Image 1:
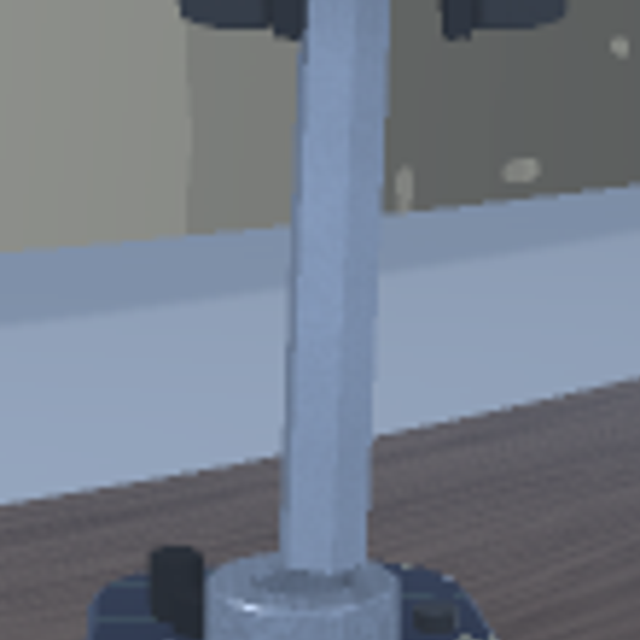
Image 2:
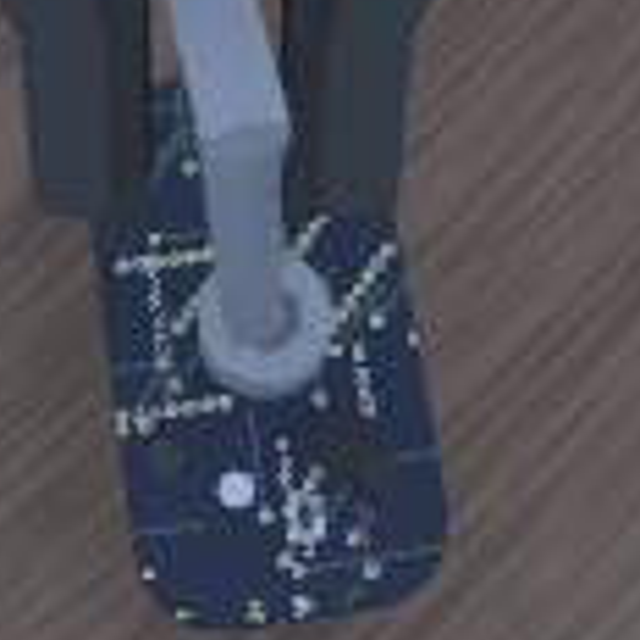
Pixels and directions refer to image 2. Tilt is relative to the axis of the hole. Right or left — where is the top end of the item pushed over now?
It is pushed over to the left.
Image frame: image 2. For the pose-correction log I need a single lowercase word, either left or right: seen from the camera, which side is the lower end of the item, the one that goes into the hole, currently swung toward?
right
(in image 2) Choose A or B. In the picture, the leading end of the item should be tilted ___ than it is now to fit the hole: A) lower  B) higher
B
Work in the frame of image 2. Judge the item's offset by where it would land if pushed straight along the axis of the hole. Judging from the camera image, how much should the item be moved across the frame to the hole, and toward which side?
2 mm toward the right
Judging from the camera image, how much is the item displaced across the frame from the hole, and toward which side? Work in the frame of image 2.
2 mm toward the left
